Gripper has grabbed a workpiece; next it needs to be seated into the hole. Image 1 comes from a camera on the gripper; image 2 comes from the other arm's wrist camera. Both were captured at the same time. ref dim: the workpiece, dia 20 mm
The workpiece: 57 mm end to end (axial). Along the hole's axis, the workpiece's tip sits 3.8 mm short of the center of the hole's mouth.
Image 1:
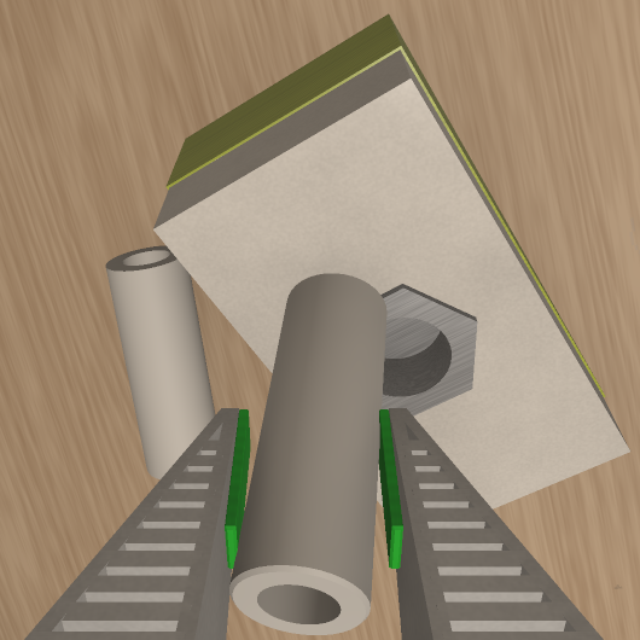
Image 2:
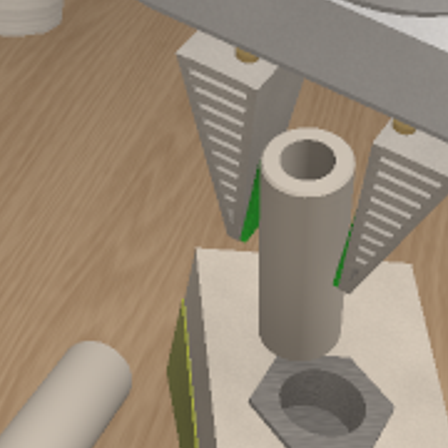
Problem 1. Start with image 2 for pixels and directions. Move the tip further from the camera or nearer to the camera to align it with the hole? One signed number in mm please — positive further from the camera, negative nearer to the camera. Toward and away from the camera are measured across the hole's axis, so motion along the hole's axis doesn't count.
-17.7
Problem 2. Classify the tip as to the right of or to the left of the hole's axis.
Left
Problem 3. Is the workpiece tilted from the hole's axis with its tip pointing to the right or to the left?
Right
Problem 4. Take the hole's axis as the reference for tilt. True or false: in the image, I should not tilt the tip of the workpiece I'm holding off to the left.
False
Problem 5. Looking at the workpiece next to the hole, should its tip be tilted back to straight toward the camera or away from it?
Its tip should be tilted back toward the camera.
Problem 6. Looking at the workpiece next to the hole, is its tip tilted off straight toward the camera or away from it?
Its tip is tilted off away from the camera.
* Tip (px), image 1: (336, 310)
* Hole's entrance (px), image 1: (402, 358)
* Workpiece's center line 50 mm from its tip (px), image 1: (304, 556)
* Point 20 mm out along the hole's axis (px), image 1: (413, 425)
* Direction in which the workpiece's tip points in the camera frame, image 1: [0.12, -0.62, 0.78]
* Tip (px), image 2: (299, 328)
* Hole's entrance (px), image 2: (322, 402)
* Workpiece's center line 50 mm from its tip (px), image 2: (306, 183)
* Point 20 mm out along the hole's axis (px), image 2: (343, 343)
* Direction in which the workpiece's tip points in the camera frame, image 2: [0.04, 0.54, 0.84]
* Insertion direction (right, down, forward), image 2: [-0.15, 0.62, 0.77]
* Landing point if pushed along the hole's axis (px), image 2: (296, 339)
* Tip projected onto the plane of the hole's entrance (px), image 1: (335, 299)
